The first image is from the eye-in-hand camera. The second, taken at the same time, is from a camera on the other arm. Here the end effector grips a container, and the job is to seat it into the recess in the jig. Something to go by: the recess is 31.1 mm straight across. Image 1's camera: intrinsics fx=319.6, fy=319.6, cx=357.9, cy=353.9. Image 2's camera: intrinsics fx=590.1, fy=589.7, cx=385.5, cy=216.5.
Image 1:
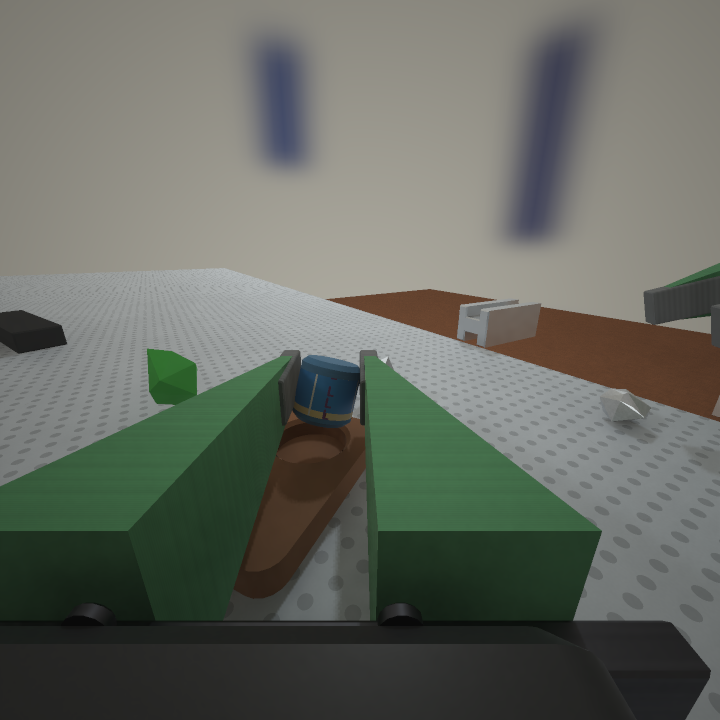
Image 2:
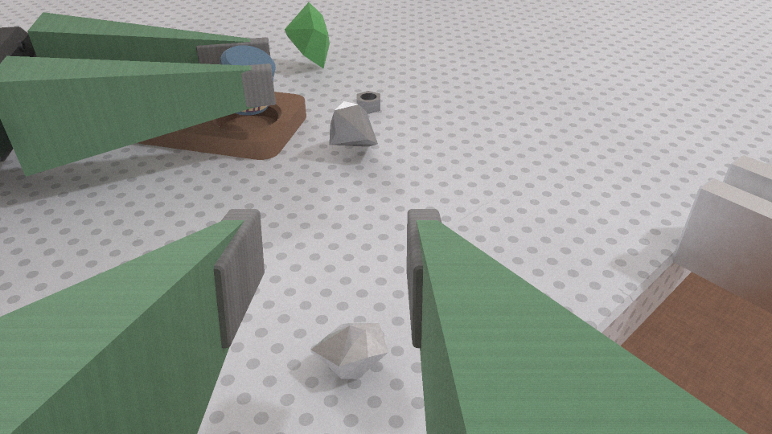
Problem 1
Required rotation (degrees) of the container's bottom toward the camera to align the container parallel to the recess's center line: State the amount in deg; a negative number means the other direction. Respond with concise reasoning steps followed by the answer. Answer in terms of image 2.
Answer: If it were straight, the container would be seen about 65° from end-on
It's seen about 52° from end-on
Its back end leans 65 - 52 = 13° toward the camera, so its bottom points away from the camera
Final answer: 13
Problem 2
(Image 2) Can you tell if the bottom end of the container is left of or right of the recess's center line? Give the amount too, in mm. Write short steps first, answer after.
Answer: Bottom at [243, 101], recess at [247, 114]
Gap along the axis ≈ 9.5 mm
Pushed straight in, it lands at [245, 119]
Its miss has a component of 2.0 px left
Scale that way ≈ 2.04 px/mm
Offset = 2.0 / 2.04 = 1.0 mm
Final answer: Left, 1.0 mm
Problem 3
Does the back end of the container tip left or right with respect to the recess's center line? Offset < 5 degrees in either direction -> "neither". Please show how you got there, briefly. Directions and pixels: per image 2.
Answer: Bottom at [243, 101]
20 mm back along its center line: [247, 67]
If it were straight, that would be at [236, 62]
The difference has a component of 10.1 px right
At about 2.19 px/mm, that's 10.1 / 2.19 = 4.6 mm
Its back end leans asin(4.6 / 20) = 13° that way, so its bottom points left
Final answer: Right
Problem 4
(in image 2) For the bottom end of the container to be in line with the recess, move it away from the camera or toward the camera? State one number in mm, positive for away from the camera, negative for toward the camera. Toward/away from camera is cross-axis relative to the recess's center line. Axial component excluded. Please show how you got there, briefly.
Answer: Image 2: bottom at [243, 101], recess at [247, 114]
Image 1: bottom at [320, 418], recess at [310, 437]
Let g be the gap along the axis, d the offset away from image 2's camera, and s the offset to the right in image 2
s ≈ -1.0 mm
In image 2 it looks 6.4 mm out along the axis: 0.9 g + 0.44 d = 6.4
In image 1 it looks 4.7 mm across the axis (right is positive): -0.99 d + 0.11 s = 4.7
Solving: g = 9.5 mm, d = -4.9 mm
Final answer: 4.9
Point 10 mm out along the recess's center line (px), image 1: [309, 416]
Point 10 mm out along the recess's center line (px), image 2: [244, 96]
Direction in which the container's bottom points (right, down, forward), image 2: [-0.28, 0.65, 0.70]
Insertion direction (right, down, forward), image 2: [0.00, 0.80, 0.60]
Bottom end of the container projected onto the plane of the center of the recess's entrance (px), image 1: [321, 438]
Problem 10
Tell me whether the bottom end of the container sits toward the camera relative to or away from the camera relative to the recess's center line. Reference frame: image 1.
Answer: Toward
